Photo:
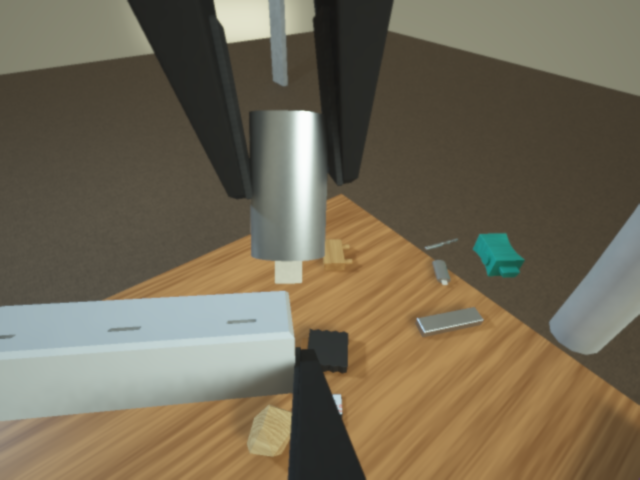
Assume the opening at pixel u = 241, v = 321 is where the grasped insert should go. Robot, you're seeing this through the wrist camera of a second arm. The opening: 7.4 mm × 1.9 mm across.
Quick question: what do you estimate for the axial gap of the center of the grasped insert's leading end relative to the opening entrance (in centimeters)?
1.08
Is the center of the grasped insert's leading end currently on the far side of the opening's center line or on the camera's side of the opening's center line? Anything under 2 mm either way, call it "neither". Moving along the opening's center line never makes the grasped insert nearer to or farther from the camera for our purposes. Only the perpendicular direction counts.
camera's side
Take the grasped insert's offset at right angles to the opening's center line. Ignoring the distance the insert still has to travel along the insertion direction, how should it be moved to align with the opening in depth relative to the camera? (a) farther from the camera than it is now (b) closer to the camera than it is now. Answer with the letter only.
a
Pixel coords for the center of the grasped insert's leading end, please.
(288, 282)
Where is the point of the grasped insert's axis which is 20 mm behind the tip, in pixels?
(288, 199)
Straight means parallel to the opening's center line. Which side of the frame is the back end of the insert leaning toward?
Right
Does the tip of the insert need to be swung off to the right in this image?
Yes.
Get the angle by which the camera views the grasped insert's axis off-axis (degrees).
70
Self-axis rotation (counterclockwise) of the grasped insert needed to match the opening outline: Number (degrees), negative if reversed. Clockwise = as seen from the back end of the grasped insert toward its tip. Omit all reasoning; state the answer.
0
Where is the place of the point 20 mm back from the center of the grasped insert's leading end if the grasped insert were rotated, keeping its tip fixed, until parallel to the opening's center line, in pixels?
(286, 200)
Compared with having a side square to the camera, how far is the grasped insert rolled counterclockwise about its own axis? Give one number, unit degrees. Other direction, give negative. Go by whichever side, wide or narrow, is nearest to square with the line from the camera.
3
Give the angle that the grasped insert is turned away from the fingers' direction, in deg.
15
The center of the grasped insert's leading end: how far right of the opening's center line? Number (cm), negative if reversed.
1.18
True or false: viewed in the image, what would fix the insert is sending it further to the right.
False
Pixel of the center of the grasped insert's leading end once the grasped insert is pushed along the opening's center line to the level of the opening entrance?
(289, 323)
